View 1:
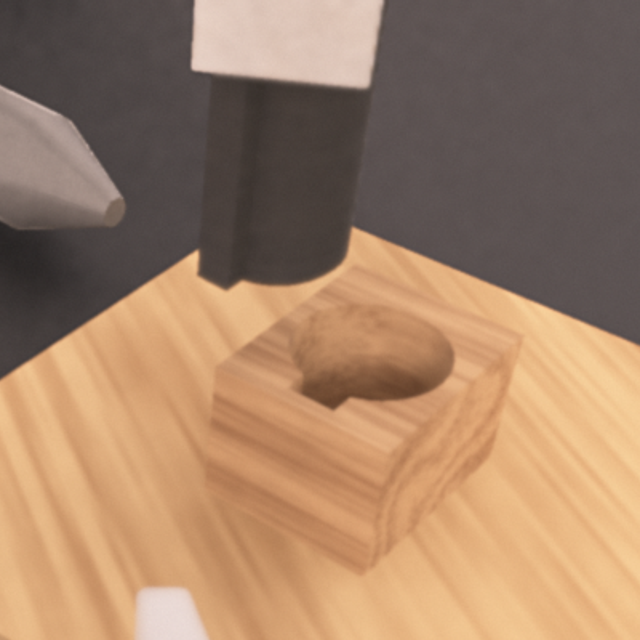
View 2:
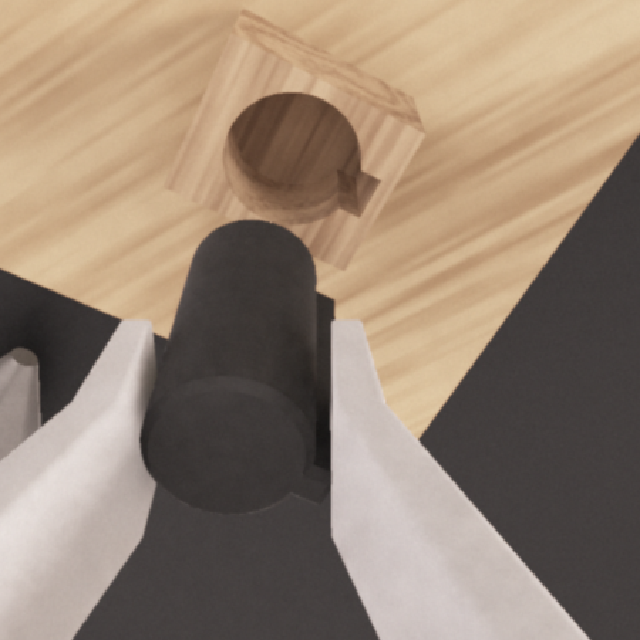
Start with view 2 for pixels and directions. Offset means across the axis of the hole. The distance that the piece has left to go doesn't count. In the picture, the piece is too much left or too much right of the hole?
Too much left

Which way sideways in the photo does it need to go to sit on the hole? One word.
right

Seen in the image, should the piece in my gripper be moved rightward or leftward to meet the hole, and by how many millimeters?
Rightward, 4.1 mm

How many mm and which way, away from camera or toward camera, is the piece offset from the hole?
17.3 mm away from the camera.
